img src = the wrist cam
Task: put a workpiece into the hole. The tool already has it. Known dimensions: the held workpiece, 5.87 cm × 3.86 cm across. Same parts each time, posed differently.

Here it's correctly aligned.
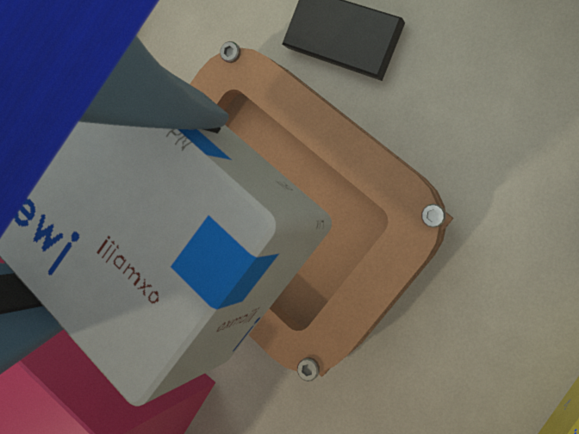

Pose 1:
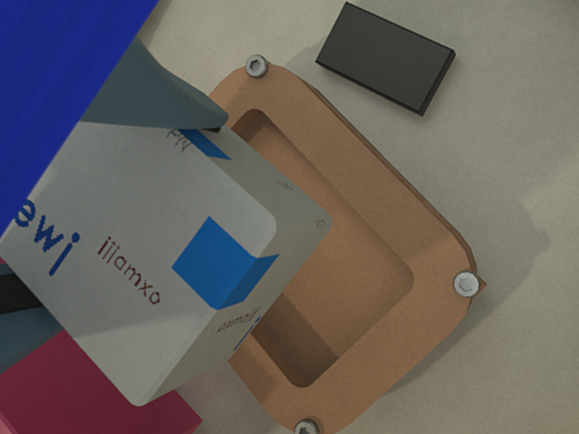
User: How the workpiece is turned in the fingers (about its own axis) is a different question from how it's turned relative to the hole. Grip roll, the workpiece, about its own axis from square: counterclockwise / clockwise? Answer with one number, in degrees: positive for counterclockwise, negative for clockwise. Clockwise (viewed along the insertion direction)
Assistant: 0

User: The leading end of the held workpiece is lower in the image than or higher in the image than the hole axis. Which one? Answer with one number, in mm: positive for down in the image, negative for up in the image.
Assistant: -10

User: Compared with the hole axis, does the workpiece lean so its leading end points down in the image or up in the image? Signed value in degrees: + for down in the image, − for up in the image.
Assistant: -1

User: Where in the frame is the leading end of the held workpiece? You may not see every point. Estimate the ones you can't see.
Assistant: (180, 202)

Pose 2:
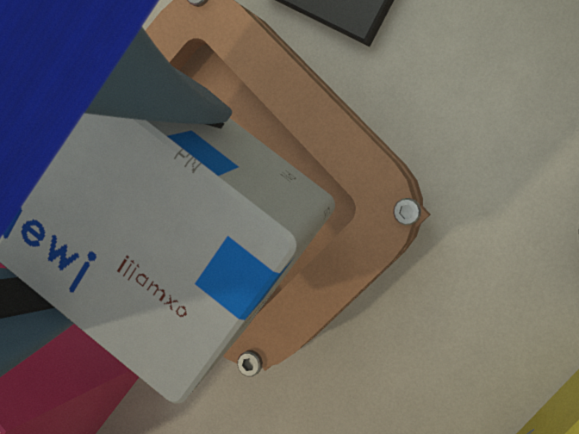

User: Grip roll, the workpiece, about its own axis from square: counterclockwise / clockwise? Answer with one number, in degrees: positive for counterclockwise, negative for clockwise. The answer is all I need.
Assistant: 1

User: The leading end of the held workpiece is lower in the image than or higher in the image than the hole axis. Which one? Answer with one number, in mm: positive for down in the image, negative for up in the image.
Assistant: 2

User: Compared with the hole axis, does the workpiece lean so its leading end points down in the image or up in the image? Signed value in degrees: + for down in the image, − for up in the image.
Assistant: -11

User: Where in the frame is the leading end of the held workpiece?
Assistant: (179, 187)

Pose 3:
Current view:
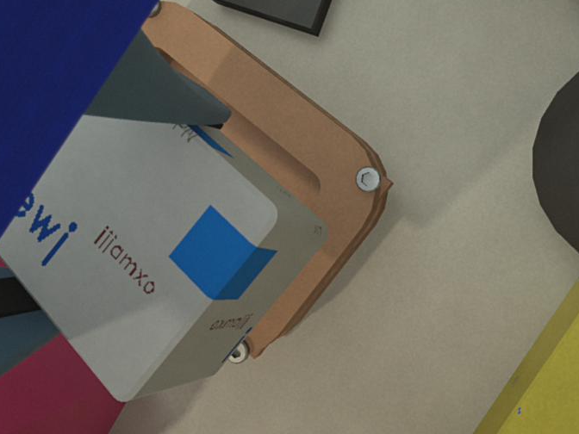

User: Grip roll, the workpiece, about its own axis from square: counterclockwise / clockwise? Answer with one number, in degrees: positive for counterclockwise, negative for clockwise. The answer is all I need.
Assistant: 0

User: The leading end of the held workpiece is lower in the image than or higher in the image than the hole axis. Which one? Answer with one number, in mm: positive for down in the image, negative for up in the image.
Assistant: 9

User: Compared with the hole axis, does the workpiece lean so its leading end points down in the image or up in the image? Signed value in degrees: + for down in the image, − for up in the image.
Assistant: 8

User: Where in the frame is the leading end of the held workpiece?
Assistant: (177, 212)

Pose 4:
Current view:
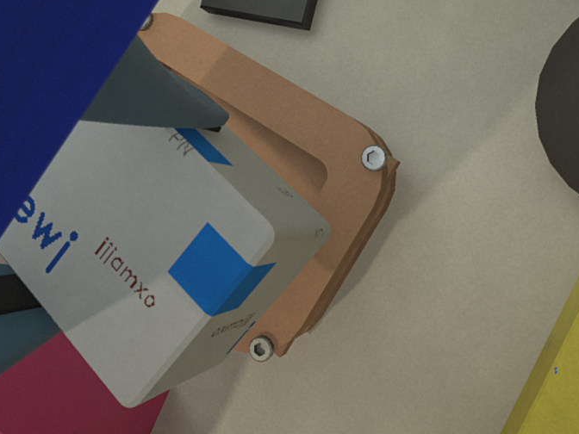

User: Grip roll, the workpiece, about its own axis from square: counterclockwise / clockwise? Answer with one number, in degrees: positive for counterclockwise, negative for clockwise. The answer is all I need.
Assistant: -3

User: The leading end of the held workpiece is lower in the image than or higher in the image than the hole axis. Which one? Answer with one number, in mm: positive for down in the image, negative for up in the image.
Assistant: 6

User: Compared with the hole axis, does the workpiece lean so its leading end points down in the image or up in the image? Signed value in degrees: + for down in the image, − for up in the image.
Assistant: 0

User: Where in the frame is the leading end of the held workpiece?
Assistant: (180, 203)

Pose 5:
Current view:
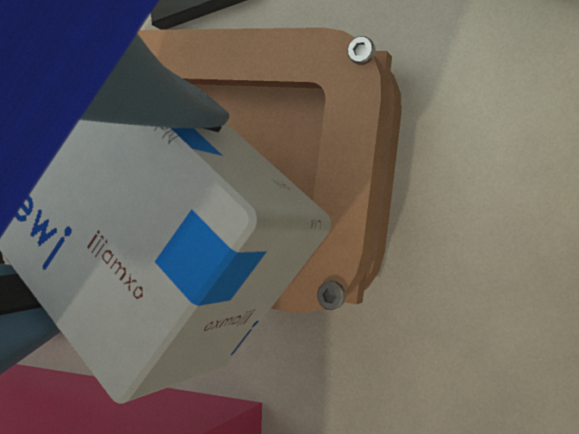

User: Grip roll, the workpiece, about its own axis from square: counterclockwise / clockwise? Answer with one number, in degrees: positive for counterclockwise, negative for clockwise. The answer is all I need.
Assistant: 0

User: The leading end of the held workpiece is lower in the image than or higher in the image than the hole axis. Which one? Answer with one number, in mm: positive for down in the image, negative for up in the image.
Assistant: 10

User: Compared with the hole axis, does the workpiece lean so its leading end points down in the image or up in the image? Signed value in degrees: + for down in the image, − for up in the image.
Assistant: 0

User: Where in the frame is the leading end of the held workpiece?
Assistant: (185, 204)

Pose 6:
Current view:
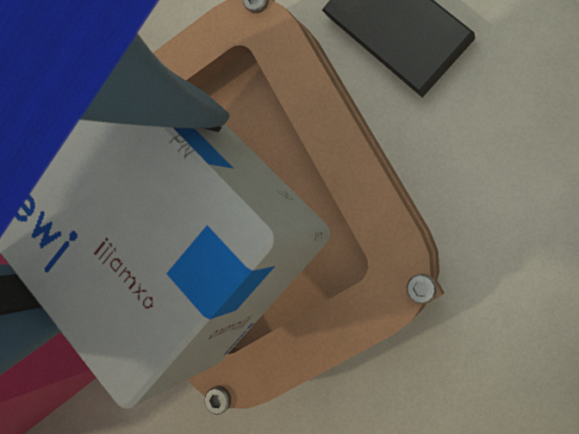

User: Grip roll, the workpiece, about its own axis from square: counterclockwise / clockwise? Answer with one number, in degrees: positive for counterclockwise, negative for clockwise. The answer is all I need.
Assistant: -4

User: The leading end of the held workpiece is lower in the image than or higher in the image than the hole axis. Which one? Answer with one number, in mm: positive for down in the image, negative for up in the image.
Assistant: 2

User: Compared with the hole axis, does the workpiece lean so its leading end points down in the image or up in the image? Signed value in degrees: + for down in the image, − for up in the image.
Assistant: 0

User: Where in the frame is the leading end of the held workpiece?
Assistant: (180, 203)

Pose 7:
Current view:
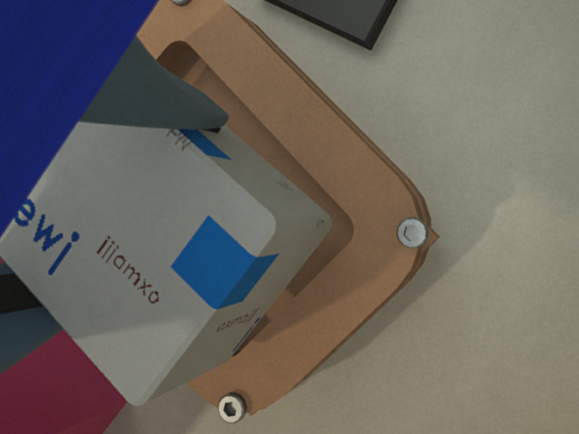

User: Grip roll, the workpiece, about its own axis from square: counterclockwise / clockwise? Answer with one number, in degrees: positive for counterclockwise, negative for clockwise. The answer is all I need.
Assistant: 0

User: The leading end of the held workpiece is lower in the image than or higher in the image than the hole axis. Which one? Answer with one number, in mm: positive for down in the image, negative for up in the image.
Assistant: 2

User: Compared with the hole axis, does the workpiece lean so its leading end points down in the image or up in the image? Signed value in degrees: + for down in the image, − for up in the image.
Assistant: 0

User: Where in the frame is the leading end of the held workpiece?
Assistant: (180, 203)
